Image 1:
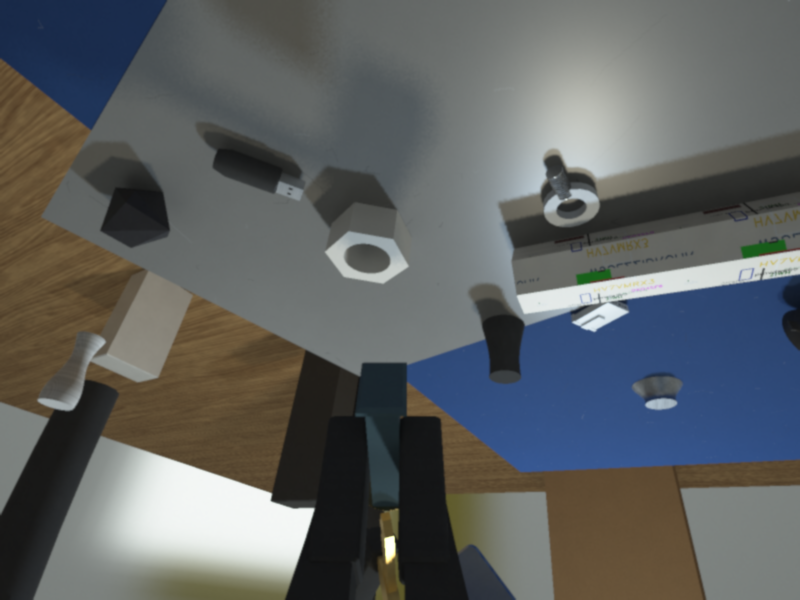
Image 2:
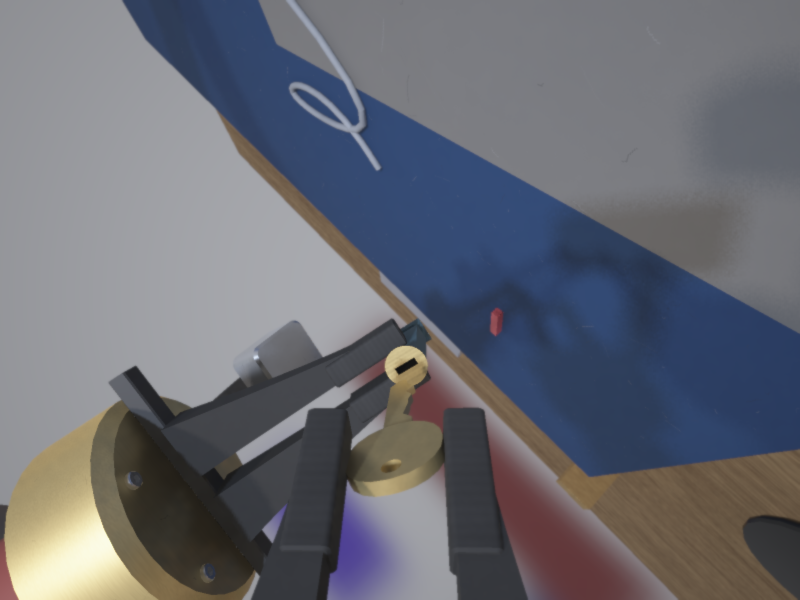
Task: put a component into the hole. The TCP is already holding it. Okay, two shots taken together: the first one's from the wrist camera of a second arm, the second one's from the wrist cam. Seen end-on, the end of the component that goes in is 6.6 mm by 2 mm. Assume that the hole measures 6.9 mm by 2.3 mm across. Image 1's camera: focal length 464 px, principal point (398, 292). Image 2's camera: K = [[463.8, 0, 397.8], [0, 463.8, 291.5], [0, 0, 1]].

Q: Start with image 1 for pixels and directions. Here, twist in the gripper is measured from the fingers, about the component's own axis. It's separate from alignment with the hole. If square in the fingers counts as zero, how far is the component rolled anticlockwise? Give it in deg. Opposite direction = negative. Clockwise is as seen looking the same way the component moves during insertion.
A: 16
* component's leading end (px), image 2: (404, 383)

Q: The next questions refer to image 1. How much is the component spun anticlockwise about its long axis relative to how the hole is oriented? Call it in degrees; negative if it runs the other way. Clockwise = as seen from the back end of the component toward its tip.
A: -15
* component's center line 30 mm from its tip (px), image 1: (390, 586)
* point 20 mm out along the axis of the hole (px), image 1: (390, 537)

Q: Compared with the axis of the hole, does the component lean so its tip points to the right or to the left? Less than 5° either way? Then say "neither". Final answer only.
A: neither
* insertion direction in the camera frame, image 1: [-0.02, -0.85, -0.52]
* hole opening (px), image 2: (406, 366)

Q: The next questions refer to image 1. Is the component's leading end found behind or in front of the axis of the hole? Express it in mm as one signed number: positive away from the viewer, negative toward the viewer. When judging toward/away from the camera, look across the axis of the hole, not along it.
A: -0.8

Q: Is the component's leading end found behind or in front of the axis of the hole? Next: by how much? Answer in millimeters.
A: in front, 0.8 mm
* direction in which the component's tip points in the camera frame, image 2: [0.06, -0.20, 0.98]
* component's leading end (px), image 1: (385, 516)
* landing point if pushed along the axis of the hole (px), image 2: (405, 370)
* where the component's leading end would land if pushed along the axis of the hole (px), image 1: (384, 487)
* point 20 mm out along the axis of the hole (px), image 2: (403, 394)
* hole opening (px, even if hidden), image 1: (388, 484)
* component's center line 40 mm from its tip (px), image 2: (394, 467)
